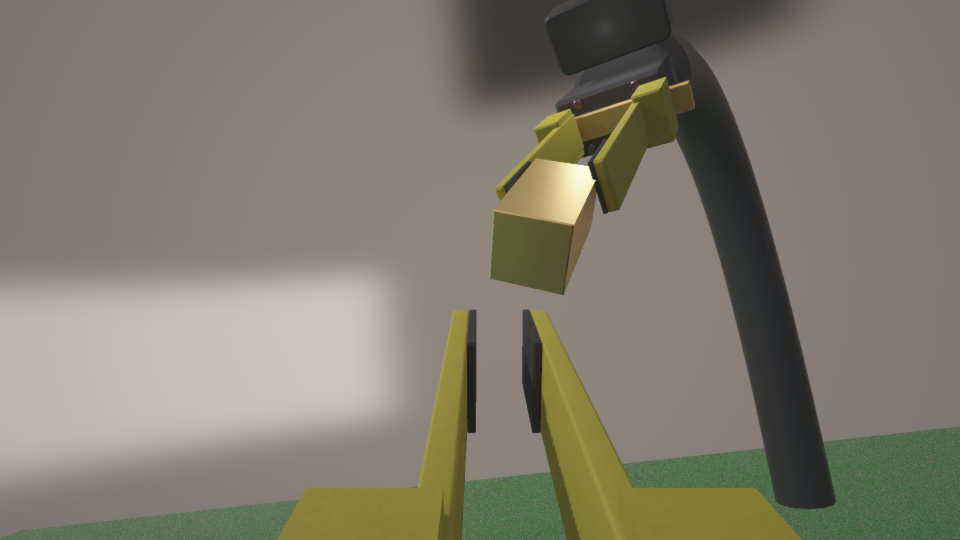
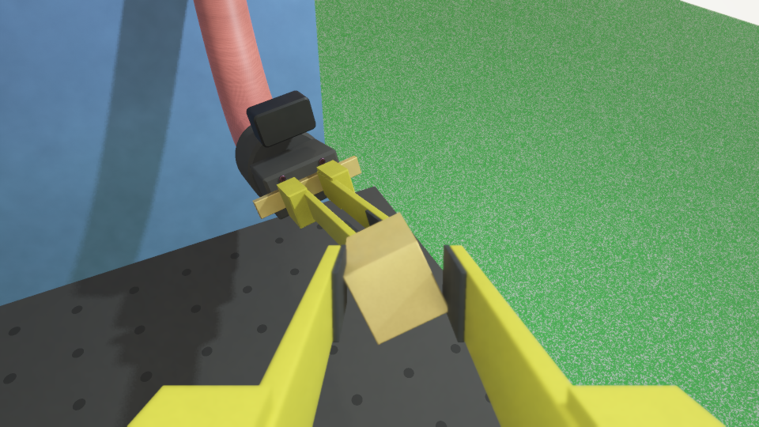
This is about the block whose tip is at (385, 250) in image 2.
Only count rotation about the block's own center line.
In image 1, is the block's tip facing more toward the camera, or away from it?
Toward
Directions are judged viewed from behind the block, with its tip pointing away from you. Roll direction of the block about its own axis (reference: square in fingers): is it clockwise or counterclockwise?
Counterclockwise
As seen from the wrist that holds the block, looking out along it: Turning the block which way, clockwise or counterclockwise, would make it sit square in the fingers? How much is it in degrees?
26° clockwise
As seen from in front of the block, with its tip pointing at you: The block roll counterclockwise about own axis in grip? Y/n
No
